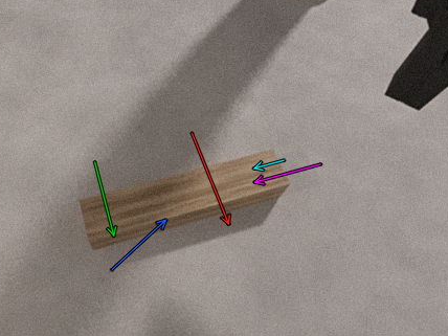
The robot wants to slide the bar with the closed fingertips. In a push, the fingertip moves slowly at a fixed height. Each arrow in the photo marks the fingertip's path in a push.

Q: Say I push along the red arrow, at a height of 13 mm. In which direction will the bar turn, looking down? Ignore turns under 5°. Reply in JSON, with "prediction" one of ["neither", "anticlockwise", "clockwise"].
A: {"prediction": "clockwise"}
